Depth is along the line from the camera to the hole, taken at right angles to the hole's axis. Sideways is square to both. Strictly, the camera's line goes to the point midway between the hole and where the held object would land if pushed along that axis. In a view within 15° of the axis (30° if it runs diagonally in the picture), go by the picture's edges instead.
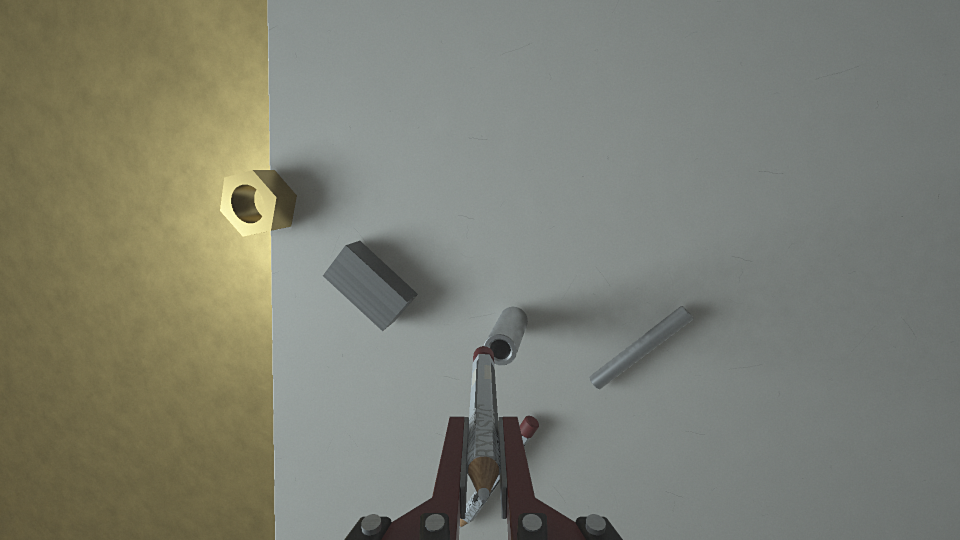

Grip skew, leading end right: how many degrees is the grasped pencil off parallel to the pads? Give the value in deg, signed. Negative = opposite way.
0

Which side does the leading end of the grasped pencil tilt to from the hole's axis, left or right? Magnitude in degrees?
left, 10 degrees

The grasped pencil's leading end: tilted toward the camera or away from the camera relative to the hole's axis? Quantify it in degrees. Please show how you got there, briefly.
Leading end at [483, 355]
50 mm back along its center line: [483, 399]
If it were straight, that would be at [456, 407]
The difference has a component of 17.9 px toward the camera
At about 2.15 px/mm, that's 17.9 / 2.15 = 8.3 mm
Its tail end leans asin(8.3 / 50) = 10° that way, so its leading end points away from the camera
Answer: away, 10 degrees

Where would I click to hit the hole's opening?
[500, 350]

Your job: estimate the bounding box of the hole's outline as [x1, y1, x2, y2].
[489, 340, 510, 360]

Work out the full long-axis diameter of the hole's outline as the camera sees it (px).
21 px

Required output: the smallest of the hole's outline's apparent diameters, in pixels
19 px

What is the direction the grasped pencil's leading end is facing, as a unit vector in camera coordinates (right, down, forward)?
[0.00, -0.15, 0.99]

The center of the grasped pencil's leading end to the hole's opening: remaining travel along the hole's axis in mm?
9.0 mm

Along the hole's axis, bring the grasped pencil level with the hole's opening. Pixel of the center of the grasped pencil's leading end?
[487, 348]
